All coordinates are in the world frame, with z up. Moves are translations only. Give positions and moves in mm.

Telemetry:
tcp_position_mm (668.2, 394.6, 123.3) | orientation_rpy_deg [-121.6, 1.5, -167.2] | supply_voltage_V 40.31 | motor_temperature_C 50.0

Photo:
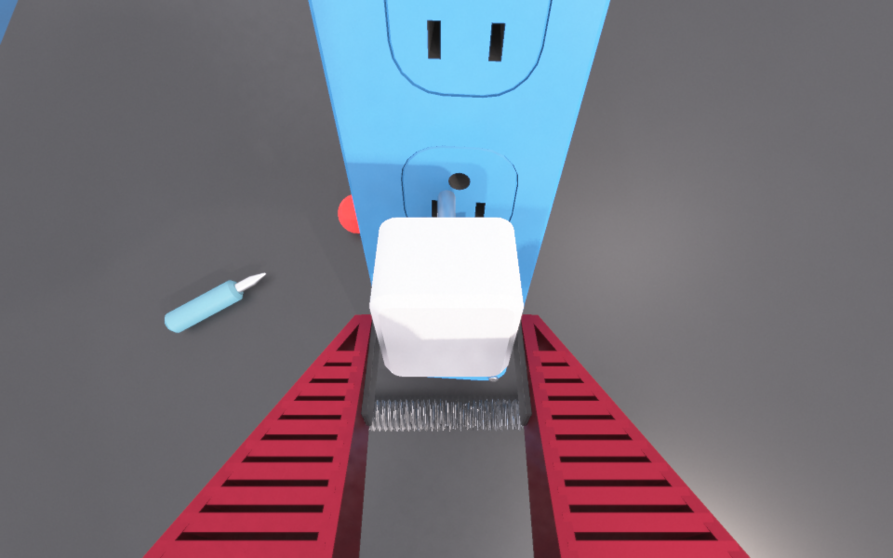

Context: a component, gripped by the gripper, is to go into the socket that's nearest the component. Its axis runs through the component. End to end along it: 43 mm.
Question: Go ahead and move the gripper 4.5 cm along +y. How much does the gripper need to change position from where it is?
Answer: (0.0, 45.0, 0.0)
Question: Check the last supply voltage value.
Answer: 40.31 V
